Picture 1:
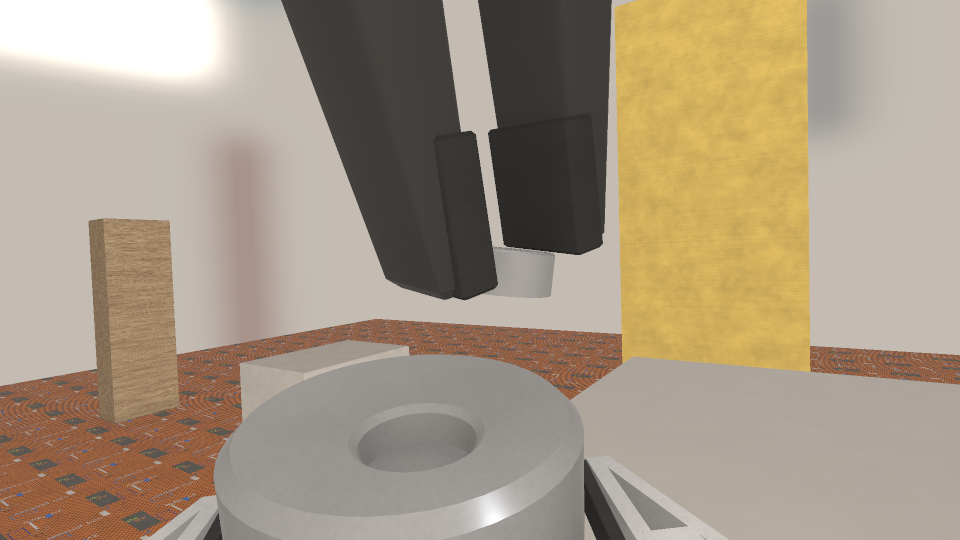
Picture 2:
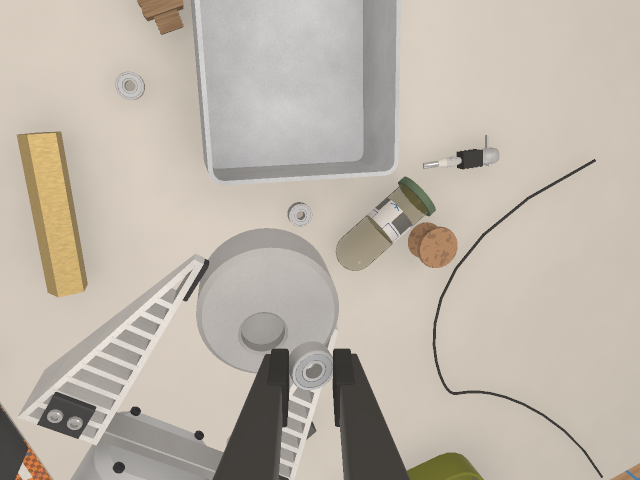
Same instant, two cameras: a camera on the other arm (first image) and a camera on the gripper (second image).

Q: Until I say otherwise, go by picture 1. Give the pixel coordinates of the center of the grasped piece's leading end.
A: (498, 289)

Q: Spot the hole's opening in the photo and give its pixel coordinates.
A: (417, 433)

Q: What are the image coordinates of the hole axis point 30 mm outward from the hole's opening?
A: (403, 224)

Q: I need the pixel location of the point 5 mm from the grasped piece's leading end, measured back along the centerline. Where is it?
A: (501, 257)

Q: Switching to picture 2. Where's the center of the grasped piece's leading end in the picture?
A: (308, 361)

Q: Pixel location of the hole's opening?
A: (263, 334)

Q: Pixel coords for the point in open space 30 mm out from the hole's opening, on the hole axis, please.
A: (268, 381)

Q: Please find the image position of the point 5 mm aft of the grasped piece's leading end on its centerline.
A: (312, 368)

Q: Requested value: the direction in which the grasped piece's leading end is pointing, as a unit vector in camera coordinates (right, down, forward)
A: [-0.33, -0.34, 0.88]

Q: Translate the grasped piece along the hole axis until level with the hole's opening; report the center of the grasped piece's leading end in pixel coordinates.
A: (301, 333)

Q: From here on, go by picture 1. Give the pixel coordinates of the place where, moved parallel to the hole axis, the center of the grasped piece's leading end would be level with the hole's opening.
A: (501, 403)

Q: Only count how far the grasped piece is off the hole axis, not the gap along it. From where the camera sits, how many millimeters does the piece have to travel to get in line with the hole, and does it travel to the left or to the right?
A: 13 mm, to the left

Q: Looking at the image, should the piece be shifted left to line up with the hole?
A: Yes

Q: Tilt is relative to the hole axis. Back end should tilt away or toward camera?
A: toward

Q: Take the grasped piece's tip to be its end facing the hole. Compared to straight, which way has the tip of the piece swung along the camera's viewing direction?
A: Toward the camera

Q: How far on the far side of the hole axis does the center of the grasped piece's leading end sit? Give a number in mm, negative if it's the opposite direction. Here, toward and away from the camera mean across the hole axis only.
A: 8

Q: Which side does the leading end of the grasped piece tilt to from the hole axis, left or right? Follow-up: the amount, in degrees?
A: 8 degrees left

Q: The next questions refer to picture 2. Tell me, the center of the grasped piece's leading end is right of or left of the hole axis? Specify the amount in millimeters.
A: 15 mm right

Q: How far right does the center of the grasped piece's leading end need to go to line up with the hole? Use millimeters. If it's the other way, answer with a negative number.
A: -15
